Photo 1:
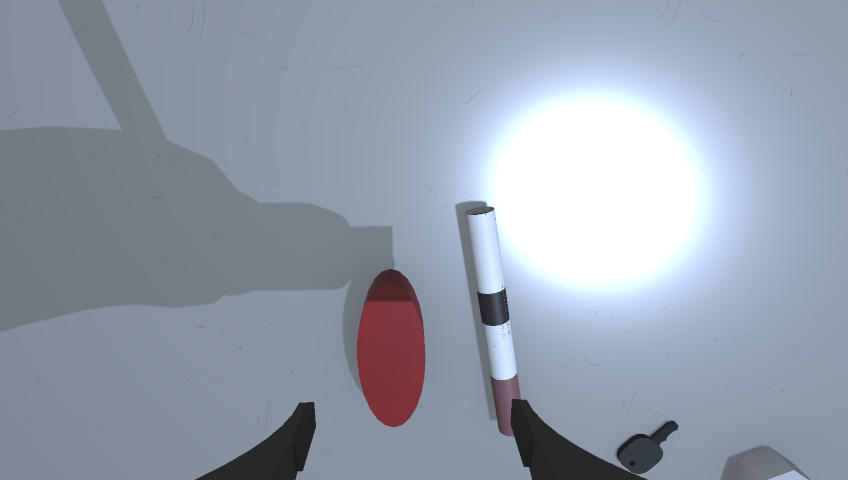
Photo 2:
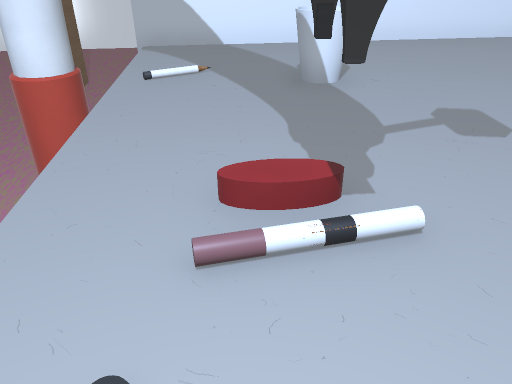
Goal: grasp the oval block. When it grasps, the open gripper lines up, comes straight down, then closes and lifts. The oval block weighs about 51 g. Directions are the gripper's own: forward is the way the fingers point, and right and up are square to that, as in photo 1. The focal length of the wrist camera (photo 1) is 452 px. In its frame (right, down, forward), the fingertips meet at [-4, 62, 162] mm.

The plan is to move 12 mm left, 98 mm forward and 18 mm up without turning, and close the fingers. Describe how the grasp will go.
A finger catches its edge, and pushes it aside.

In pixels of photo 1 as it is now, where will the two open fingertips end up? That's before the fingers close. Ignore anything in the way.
[328, 270] and [454, 269]

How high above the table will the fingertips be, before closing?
6 mm
